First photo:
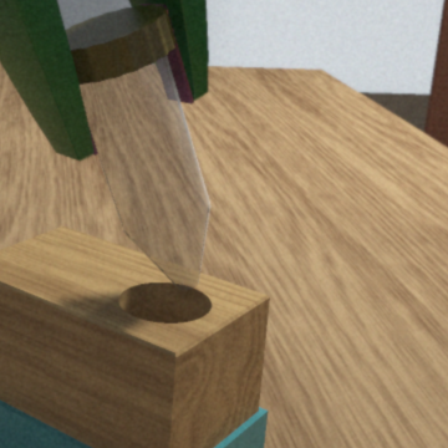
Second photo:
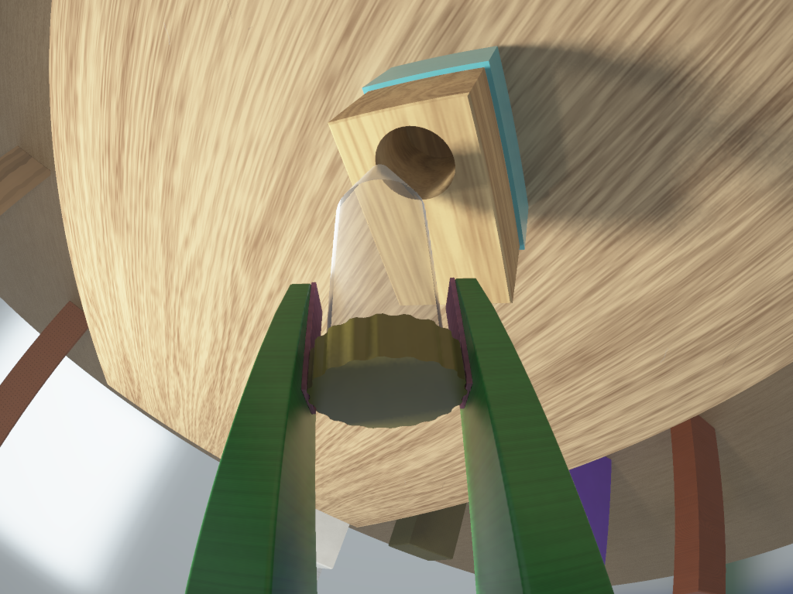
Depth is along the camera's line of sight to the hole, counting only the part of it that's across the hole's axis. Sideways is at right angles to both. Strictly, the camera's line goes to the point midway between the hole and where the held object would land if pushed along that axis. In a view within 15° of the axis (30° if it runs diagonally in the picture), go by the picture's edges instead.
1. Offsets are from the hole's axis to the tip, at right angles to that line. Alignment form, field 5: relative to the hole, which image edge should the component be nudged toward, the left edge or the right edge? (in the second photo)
Right edge
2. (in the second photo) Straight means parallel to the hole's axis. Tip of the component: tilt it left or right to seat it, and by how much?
Right by 20°
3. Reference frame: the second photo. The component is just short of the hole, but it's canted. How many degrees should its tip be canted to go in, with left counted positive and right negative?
-20°
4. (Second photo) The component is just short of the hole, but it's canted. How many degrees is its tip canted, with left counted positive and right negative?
+20°
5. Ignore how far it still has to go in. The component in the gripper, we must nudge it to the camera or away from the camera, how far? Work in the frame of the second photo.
To the camera, 9.2 mm.
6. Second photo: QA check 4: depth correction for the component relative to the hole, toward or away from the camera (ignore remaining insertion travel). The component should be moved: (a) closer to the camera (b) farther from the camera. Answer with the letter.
a
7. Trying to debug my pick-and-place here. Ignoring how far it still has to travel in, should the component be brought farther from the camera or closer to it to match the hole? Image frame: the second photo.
Closer
